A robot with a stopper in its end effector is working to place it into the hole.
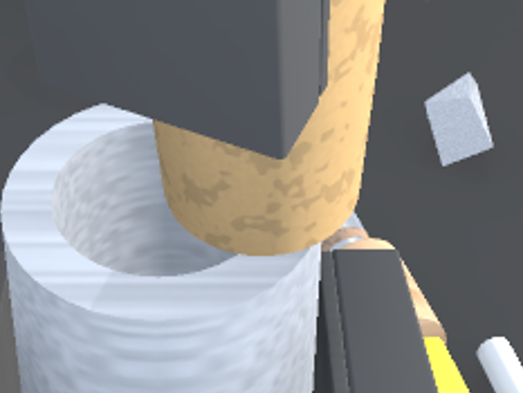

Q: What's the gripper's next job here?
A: Tilt the stopper's tail end 4° farther from the camera, pivoting on its leading end. Shift the stopper 10 mm left. Then guide it straight in.
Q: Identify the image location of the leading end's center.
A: (261, 178)
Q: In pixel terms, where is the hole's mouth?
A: (163, 191)
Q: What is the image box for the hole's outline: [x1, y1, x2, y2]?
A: [51, 121, 273, 275]
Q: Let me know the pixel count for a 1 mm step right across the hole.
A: 9.9
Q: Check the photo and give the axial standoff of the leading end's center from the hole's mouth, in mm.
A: 2 mm
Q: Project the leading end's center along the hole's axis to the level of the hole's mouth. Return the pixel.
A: (260, 192)
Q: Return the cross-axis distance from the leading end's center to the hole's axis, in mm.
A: 10 mm
